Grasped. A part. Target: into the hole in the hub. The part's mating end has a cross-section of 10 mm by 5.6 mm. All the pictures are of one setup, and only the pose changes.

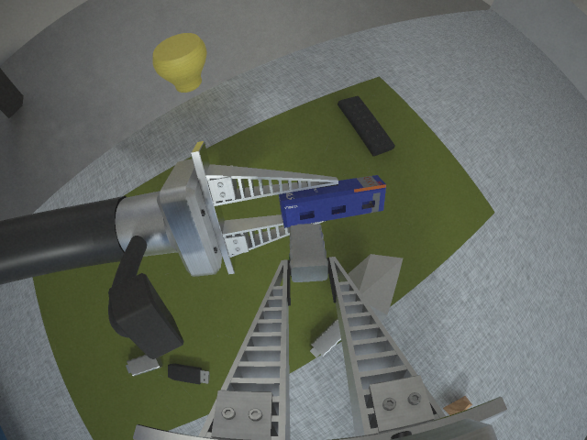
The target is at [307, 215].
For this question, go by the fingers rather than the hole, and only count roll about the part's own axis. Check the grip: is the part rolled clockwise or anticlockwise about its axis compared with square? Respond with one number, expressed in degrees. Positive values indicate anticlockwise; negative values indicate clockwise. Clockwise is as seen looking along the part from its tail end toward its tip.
0
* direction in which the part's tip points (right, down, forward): [-0.02, -0.48, 0.88]

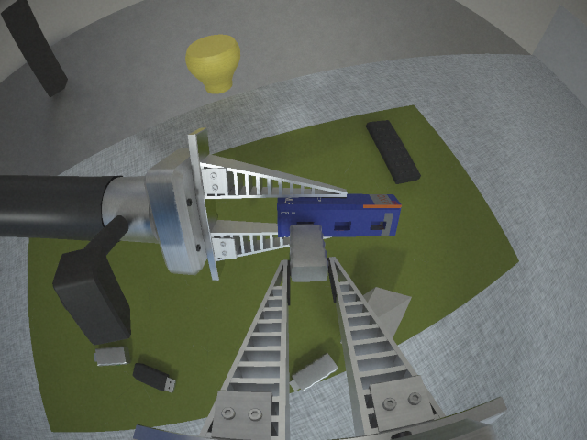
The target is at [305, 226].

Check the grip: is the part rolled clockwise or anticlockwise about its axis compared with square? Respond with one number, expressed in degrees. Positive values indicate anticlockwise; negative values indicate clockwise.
-3
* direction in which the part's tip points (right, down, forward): [-0.02, -0.48, 0.88]

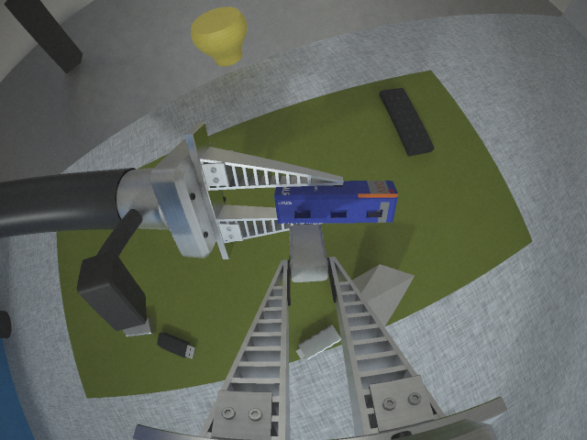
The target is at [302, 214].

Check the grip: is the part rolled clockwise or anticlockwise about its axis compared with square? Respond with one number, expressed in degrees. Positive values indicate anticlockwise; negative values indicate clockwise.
0
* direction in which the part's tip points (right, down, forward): [-0.02, -0.48, 0.88]

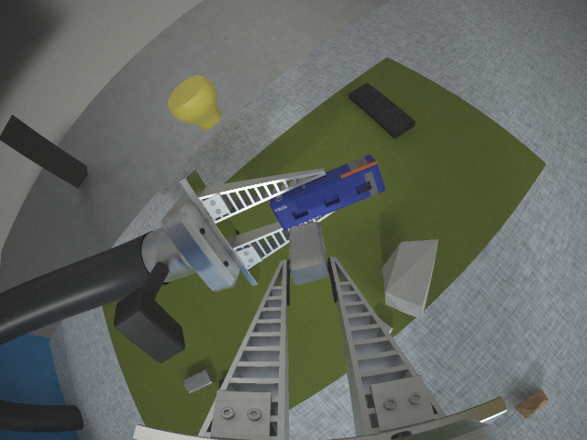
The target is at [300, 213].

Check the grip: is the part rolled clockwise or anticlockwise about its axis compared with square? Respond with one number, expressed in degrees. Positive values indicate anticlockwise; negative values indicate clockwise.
+14
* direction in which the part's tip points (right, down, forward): [-0.02, -0.48, 0.88]

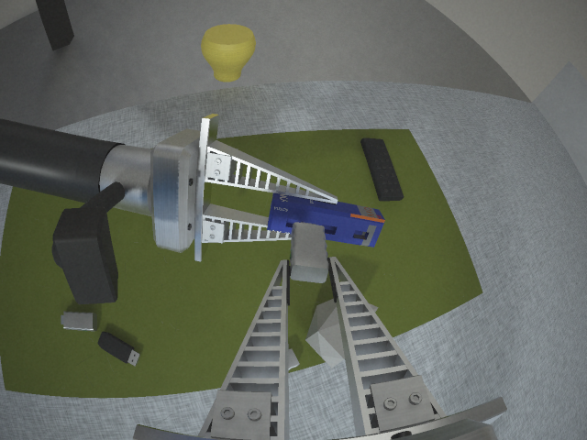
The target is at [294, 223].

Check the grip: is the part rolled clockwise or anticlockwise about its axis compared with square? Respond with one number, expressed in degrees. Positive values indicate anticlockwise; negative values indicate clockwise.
-12
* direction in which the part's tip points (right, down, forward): [0.02, -0.50, 0.87]

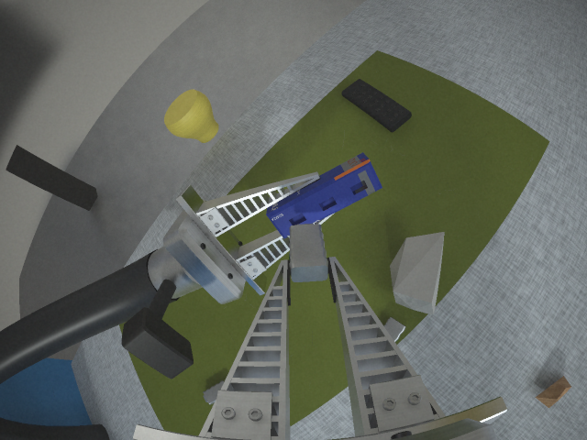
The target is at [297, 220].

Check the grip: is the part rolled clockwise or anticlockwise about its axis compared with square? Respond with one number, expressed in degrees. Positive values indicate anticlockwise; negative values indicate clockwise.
0
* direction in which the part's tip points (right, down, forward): [-0.02, -0.48, 0.88]

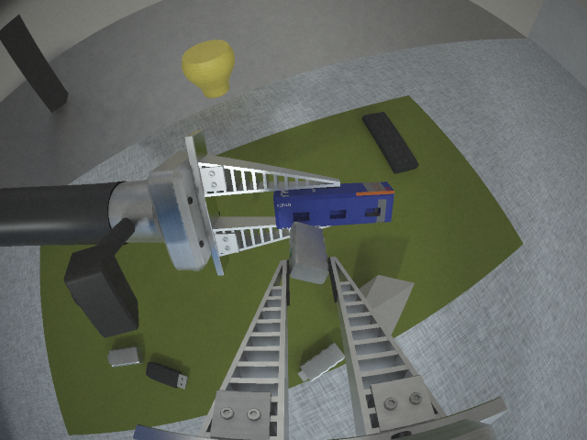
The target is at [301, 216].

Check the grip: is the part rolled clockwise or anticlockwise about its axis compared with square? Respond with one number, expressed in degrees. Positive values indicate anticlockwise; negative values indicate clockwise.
-22
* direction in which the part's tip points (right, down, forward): [-0.01, -0.48, 0.88]

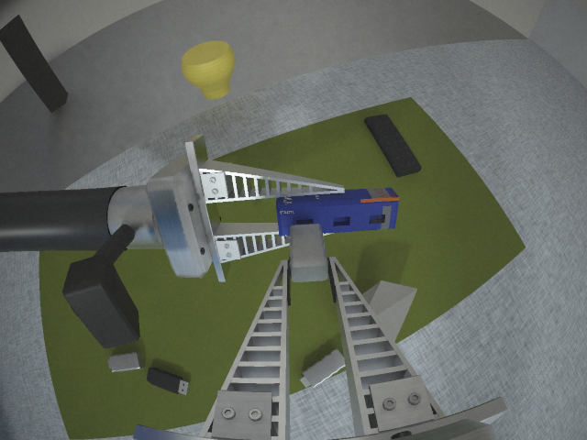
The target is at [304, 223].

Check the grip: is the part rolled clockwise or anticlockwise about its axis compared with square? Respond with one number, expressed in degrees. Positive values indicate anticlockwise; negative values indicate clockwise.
0
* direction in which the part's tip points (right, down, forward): [-0.02, -0.48, 0.88]
